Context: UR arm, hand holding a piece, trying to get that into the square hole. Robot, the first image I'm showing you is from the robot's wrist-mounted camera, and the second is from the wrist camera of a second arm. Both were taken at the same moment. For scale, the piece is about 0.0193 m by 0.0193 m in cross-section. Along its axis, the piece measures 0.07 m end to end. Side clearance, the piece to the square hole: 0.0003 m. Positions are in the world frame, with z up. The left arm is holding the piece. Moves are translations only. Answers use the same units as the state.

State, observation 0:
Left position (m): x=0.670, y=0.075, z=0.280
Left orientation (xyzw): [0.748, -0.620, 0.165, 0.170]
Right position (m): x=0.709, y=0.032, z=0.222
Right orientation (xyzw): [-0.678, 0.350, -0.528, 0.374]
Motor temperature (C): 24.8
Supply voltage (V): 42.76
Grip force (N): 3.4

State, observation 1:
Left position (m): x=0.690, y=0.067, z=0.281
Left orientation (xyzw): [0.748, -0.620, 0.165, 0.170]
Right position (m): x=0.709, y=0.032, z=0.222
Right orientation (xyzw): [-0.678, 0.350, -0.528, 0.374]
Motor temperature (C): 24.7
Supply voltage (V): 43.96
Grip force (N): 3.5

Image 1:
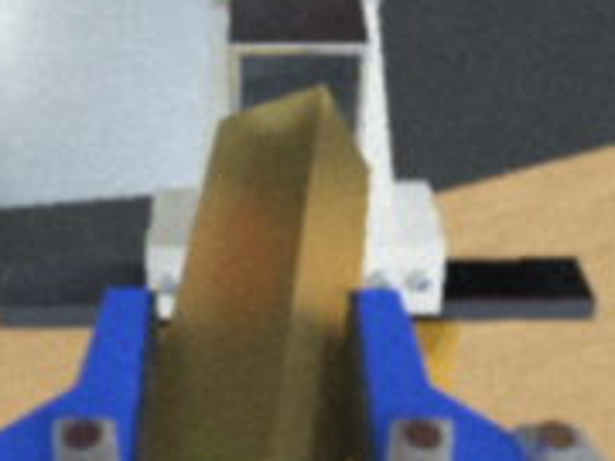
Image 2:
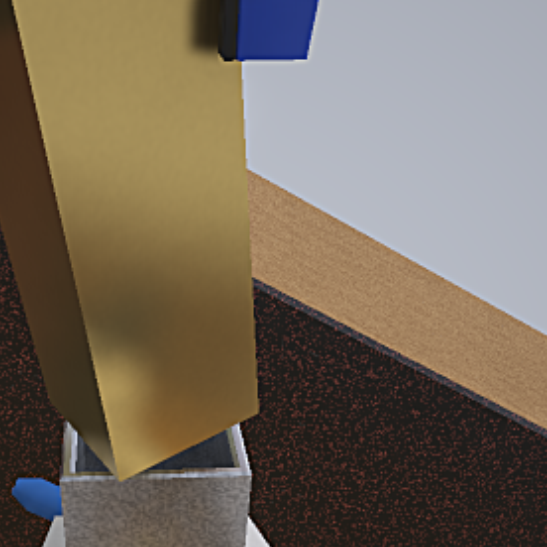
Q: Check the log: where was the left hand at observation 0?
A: x=0.670, y=0.075, z=0.280
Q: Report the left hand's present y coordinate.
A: 0.067 m
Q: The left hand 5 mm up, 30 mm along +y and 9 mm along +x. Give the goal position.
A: x=0.699, y=0.097, z=0.286
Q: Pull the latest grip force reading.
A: 3.5 N
